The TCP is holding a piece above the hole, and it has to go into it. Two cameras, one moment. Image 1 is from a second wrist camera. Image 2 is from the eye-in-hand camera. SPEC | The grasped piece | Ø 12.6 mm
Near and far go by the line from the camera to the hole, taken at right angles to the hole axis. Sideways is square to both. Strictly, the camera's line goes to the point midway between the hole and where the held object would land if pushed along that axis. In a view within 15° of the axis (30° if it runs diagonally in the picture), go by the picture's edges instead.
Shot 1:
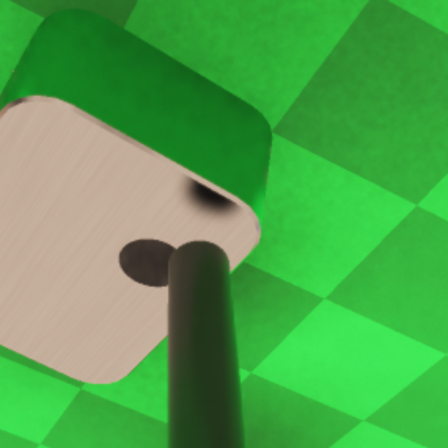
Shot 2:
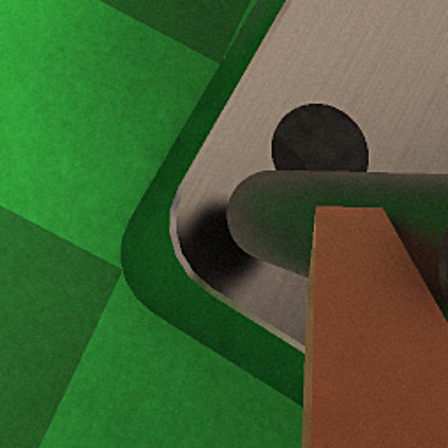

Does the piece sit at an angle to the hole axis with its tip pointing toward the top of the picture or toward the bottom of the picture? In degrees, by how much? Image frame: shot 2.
Up, 6 deg
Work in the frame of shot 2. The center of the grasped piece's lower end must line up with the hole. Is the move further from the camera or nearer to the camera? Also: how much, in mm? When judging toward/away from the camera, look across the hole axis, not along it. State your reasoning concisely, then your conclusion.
Shot 2: tip at (272, 215), hole at (320, 152)
Shot 1: tip at (198, 266), hole at (152, 263)
Let g be the gap along the axis, d the offset away from shot 2's camera, and s the offset downward in shot 2
s ≈ 4.7 mm
In shot 2 it looks -10.1 mm out along the axis: 0.41 g + 0.91 d - 0.02 s = -10.1
In shot 1 it looks -1.6 mm out along the axis: 0.73 g + 0.43 d - 0.54 s = -1.6
Solving: g = 10.6 mm, d = -15.8 mm
=> Further, 15.8 mm
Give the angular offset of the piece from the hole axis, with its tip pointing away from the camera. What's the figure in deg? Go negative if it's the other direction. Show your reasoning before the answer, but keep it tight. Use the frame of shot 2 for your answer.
Tip at (272, 215)
50 mm back along its center line: (361, 233)
If it were straight, that would be at (430, 138)
The difference has a component of 99.5 px nearer to the camera
At about 8.82 px/mm, that's 99.5 / 8.82 = 11.3 mm
Its rear end leans asin(11.3 / 50) = 13° that way, so its tip points further from the camera
=> 13
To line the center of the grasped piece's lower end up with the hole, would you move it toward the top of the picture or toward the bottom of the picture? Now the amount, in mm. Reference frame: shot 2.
Up, 4.7 mm
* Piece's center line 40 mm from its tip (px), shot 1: (204, 398)
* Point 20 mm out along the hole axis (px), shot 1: (136, 331)
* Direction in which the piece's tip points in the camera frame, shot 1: [-0.01, -0.60, 0.80]
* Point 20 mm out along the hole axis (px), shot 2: (373, 122)
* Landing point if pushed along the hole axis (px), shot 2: (248, 227)
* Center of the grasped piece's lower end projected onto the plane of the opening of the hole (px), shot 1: (205, 231)
